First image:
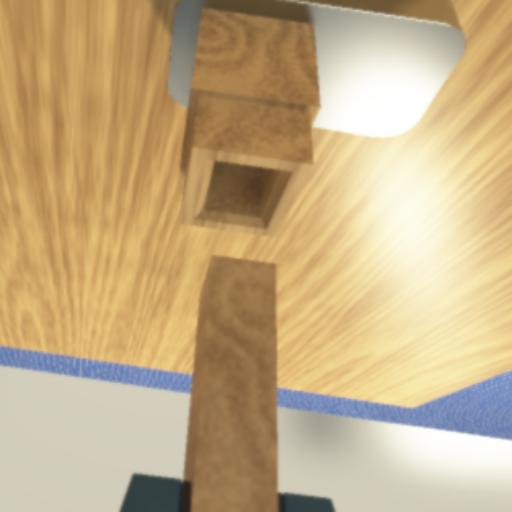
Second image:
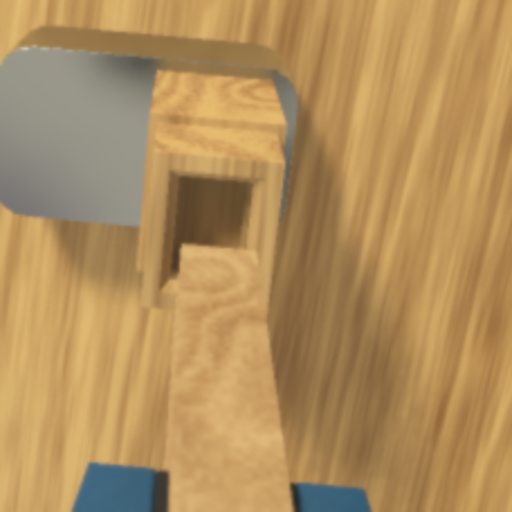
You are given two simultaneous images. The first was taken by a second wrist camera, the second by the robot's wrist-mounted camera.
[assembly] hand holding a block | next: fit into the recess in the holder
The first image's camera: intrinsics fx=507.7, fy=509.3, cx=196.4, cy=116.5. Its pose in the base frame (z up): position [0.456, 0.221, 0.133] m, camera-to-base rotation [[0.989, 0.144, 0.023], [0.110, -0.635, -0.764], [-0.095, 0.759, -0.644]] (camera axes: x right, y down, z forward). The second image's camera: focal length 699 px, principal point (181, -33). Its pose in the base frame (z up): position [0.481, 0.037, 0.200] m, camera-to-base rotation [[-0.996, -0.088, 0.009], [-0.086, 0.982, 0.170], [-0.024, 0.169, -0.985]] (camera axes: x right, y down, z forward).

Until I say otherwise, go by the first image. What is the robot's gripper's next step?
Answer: It's lined up and straight, so slide it straight in.
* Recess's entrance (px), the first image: (239, 197)
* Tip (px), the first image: (235, 279)
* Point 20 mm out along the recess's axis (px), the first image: (235, 276)
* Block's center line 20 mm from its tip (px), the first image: (230, 381)
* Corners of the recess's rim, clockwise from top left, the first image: (214, 165), (281, 175), (260, 224), (202, 216)
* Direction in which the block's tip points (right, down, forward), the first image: [0.09, -0.76, 0.64]
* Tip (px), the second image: (213, 302)
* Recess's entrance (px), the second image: (211, 236)
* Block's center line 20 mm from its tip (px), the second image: (216, 388)
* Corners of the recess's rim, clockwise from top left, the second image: (179, 180), (254, 187), (242, 291), (169, 285)
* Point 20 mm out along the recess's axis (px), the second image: (213, 298)
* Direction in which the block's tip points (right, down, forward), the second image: [0.03, -0.17, 0.99]
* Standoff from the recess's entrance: 20.7 mm
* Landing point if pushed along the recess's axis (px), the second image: (211, 237)
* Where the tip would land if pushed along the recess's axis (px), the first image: (239, 196)
